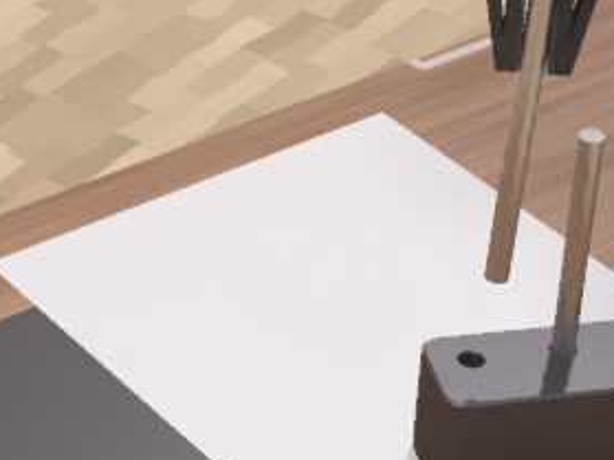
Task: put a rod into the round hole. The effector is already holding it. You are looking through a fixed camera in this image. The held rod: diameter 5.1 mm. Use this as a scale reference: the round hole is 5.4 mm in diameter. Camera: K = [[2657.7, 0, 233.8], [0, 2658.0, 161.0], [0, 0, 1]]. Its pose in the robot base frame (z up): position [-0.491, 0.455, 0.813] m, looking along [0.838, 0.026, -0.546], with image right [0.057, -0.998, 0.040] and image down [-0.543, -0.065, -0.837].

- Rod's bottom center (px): (496, 276)
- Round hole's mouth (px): (471, 359)
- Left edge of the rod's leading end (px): (484, 275)
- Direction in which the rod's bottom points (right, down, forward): [-0.08, 0.83, 0.55]
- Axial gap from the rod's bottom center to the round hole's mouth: 21.1 mm
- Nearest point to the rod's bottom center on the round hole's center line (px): (480, 275)
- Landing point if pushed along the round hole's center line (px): (486, 360)
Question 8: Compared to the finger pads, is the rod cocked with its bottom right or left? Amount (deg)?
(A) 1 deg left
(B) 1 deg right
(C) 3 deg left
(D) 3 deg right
C
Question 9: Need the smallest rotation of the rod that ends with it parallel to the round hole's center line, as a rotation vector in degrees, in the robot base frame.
[-2, 0, 0]
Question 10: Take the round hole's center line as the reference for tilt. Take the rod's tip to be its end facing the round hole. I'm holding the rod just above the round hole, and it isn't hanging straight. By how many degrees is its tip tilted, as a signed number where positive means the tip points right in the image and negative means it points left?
-2°
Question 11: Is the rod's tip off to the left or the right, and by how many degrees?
The left, 2°
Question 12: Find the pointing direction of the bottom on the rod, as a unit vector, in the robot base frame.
[0.00, 0.04, -1.00]
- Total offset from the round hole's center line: 3.2 mm
